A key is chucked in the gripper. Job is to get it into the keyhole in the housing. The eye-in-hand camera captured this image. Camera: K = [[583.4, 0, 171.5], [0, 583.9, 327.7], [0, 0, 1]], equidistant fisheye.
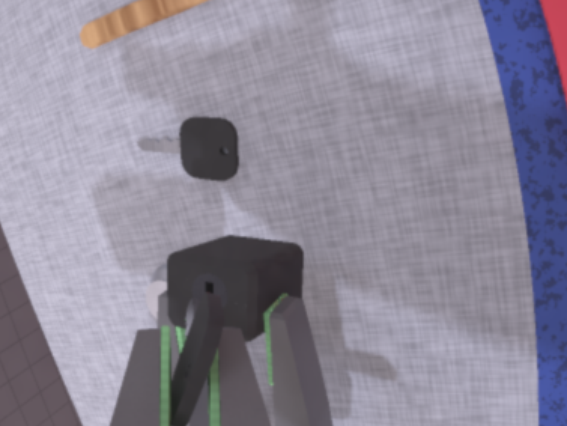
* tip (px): (192,305)
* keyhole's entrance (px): (209,293)
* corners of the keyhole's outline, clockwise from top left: (205,281), (213,282), (213,306), (205,304)
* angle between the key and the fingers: 38°
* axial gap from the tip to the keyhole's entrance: 11.7 mm
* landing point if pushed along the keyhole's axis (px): (213,296)
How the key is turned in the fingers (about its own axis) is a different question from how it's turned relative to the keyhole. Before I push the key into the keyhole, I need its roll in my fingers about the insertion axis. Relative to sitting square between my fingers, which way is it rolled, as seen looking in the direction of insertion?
Clockwise
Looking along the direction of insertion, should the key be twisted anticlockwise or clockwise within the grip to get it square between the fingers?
anticlockwise
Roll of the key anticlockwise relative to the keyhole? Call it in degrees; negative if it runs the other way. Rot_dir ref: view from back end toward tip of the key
-20
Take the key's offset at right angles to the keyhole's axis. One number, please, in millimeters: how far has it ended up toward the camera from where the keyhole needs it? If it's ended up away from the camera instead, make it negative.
+1.1 mm
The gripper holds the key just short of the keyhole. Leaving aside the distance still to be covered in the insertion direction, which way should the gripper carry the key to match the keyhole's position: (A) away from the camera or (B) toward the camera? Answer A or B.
A
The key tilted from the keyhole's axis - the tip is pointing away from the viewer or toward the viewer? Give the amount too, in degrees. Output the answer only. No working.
away, 30°
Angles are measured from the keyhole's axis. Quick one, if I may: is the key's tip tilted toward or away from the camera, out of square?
Away
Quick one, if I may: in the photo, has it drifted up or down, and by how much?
Down, 1.2 mm
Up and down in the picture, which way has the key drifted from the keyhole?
Down
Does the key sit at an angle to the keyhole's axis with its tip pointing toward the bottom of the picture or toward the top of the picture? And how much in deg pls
up, 17°
